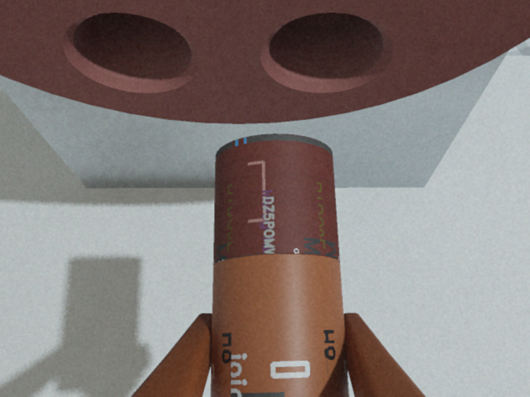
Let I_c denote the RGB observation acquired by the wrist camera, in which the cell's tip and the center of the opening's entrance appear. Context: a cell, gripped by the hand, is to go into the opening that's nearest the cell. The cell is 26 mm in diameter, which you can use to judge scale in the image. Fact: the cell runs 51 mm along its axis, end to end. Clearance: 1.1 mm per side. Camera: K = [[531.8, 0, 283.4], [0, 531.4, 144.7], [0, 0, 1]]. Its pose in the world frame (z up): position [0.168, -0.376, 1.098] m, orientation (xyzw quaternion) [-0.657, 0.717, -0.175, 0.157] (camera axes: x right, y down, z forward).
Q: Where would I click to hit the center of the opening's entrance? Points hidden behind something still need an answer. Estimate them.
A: (326, 57)

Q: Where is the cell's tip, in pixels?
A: (274, 155)

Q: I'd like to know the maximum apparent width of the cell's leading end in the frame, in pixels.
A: 117 px

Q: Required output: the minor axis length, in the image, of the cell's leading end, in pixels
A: 42 px

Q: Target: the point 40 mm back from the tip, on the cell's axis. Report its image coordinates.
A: (278, 347)

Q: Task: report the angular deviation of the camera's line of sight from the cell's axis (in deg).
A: 69°

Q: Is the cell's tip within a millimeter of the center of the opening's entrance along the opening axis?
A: no

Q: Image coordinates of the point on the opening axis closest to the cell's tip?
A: (331, 154)

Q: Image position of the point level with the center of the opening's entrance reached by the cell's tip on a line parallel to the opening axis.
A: (274, 58)

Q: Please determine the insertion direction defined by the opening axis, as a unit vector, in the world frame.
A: [1.00, -0.08, 0.00]

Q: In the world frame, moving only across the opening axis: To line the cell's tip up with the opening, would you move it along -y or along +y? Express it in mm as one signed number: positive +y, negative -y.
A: -12.6

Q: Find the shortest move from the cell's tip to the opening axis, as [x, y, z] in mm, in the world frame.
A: [-1.1, -12.6, 0.3]

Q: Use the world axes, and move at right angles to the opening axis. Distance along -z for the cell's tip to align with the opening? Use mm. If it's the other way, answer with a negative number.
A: -0.3

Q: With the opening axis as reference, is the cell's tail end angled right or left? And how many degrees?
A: right, 1°

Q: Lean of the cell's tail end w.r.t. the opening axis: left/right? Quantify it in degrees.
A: right, 1°

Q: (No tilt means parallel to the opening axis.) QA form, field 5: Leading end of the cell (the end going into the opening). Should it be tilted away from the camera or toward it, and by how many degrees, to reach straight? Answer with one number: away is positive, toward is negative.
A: 5°

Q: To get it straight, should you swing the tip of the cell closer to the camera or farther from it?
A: farther
